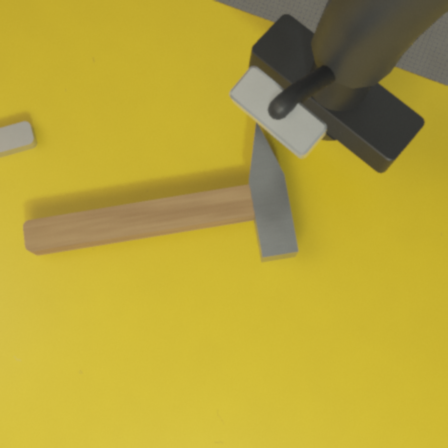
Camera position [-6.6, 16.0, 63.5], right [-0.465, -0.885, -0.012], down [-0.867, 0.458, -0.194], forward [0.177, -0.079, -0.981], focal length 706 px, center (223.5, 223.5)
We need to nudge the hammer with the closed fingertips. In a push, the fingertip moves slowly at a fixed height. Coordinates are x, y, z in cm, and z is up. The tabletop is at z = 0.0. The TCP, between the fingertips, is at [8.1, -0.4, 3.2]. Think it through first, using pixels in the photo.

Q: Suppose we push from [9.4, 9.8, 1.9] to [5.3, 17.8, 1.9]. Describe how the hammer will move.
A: Center of mass: [256, 205]
Path: [210, 170] to [151, 251]
Looking along the push, its line passes 5.2 cm right of the center of mass.
Pushing on the right turns it counterclockwise.
Answer: It slides, and turns counterclockwise by about 25° (seen from above).
